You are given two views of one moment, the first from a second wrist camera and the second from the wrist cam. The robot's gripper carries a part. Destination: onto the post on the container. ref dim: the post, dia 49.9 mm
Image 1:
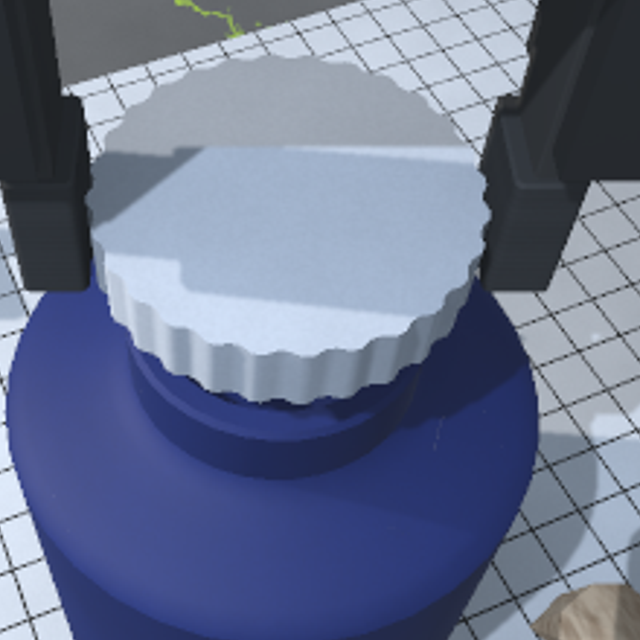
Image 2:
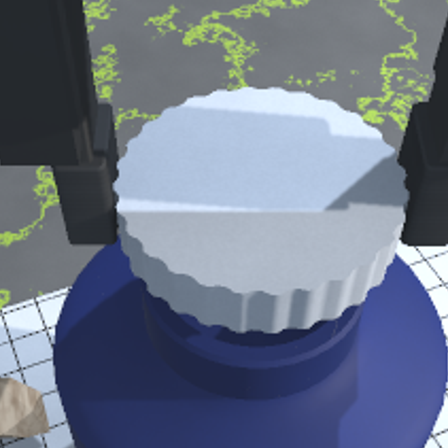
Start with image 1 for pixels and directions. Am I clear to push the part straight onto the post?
Yes. It's lined up and straight, so slide it straight on.
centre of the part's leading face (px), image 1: (282, 242)
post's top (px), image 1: (277, 302)
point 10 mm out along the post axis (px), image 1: (280, 263)
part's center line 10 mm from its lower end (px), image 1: (286, 197)
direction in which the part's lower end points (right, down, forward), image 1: [0.01, 0.54, 0.84]
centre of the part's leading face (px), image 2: (257, 220)
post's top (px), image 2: (254, 269)
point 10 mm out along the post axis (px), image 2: (256, 238)
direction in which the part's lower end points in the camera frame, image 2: [0.01, 0.60, 0.80]
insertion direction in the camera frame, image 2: [0.01, 0.60, 0.80]
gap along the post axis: 0.0153 m
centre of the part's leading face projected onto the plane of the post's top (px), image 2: (253, 268)
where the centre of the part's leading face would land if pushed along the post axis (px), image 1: (277, 304)
